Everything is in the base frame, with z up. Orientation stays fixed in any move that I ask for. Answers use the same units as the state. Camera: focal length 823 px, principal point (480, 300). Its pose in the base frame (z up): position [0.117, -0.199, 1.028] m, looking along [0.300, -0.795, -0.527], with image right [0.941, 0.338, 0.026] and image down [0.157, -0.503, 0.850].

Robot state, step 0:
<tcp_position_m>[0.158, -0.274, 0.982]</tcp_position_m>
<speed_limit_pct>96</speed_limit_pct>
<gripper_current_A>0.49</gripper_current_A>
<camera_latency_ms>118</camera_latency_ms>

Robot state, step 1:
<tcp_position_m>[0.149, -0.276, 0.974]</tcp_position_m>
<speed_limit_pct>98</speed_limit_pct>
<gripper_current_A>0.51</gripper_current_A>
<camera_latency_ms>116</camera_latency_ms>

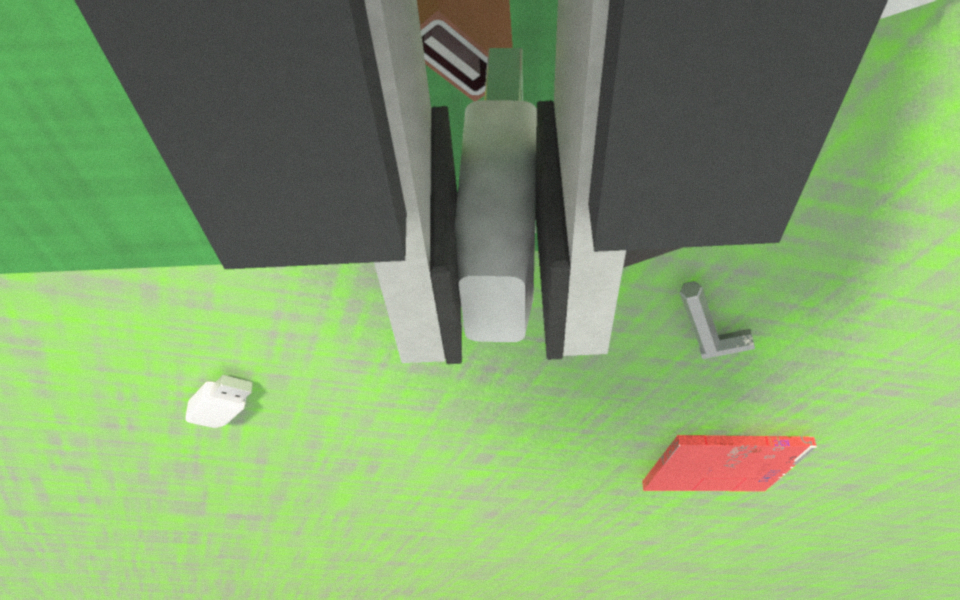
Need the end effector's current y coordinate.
-0.276

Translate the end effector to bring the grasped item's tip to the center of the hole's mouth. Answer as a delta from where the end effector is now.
[-0.006, -0.002, -0.004]
